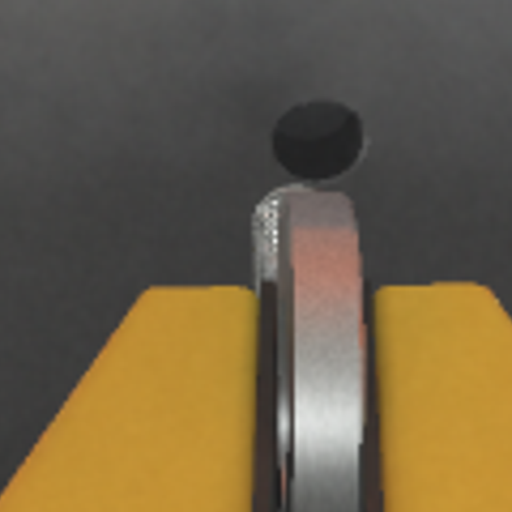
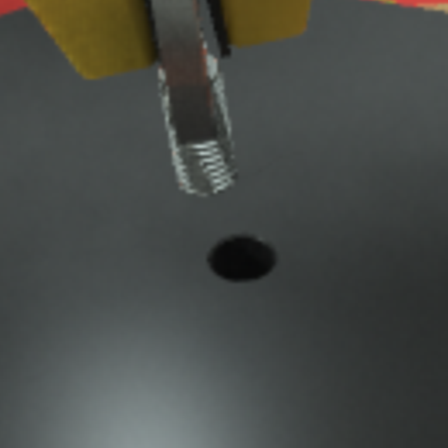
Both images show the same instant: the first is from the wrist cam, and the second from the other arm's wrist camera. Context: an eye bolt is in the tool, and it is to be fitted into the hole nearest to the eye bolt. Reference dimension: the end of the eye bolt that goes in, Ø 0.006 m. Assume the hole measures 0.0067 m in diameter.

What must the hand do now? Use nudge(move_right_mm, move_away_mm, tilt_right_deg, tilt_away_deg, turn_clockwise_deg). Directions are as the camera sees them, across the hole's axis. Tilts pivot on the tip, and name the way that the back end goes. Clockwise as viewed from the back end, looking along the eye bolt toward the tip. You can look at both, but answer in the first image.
nudge(2.7, 0.9, 3, 1, 0)
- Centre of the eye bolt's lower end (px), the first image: [295, 219]
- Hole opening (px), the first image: [318, 143]
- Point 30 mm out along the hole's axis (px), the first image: [374, 392]
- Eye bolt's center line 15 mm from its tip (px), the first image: [305, 350]
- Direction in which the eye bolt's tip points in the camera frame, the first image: [-0.05, -0.53, 0.85]
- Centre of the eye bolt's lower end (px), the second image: [207, 176]
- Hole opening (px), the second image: [242, 257]
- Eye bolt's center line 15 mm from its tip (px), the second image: [185, 53]
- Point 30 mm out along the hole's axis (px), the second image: [223, 15]
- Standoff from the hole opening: 11 mm
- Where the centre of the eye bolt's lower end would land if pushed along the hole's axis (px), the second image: [215, 258]
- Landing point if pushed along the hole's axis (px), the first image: [280, 140]
